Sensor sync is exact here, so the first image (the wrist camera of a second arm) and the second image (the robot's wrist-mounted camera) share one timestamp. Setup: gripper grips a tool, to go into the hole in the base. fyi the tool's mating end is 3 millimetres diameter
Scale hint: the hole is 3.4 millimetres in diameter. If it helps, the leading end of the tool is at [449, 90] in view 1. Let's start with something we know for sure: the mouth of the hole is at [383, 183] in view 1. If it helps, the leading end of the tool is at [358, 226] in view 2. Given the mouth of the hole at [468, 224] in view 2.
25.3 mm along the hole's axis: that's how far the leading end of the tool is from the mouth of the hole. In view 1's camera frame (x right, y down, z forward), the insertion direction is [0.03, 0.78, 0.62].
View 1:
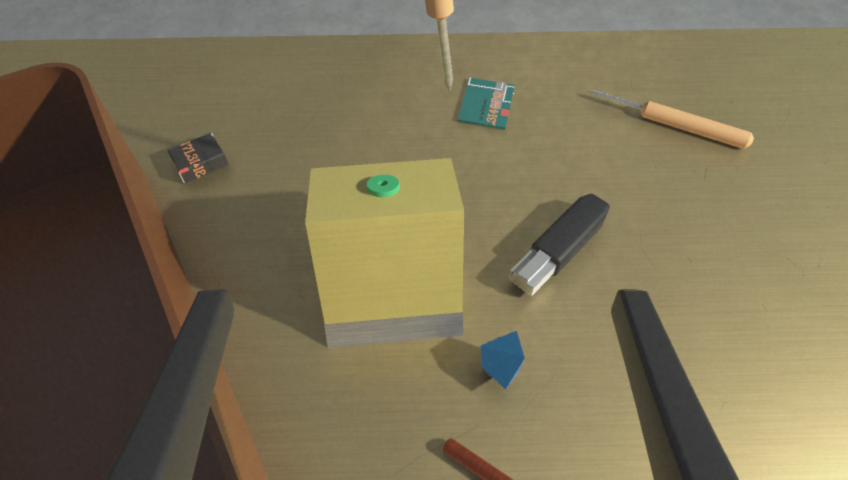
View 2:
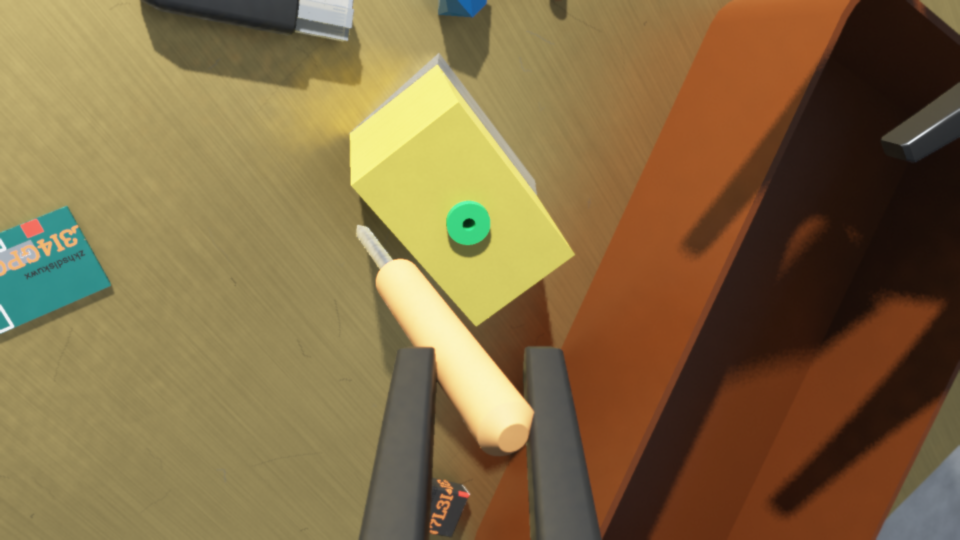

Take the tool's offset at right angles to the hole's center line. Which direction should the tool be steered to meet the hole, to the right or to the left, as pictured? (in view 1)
It should be steered to the left.

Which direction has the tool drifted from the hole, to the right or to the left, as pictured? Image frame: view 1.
It has drifted to the right.

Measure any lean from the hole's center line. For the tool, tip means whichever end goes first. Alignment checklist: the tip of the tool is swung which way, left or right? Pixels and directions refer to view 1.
right

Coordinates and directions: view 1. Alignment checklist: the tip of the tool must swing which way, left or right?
left

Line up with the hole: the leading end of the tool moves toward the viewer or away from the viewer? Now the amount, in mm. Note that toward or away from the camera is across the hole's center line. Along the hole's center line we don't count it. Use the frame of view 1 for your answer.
toward, 17 mm

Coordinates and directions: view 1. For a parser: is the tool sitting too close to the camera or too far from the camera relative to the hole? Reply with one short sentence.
It is too far from the camera.

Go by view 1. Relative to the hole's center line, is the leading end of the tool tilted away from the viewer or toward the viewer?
away
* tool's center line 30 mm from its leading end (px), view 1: [439, 9]
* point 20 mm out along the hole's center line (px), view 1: [378, 131]
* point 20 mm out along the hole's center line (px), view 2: [481, 256]
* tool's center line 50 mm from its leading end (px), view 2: [435, 331]
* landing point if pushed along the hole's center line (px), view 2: [356, 187]
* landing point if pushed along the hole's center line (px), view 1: [449, 154]
